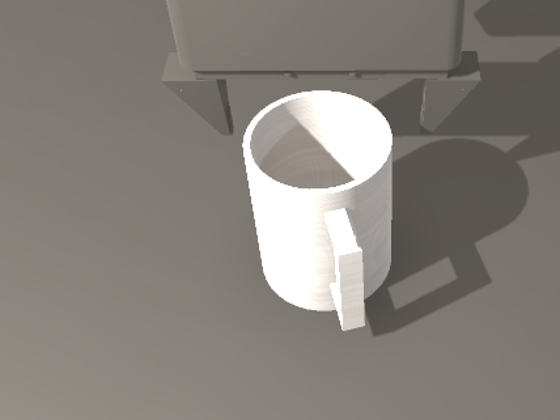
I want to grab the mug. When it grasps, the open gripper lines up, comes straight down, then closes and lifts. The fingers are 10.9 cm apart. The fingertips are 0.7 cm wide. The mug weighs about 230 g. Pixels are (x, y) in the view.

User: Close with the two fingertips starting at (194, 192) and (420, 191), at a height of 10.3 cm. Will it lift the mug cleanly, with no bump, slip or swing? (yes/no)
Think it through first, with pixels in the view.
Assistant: Way in: clear.
Between the pads: nothing. They close 0.5 cm short of it.
Answer: no
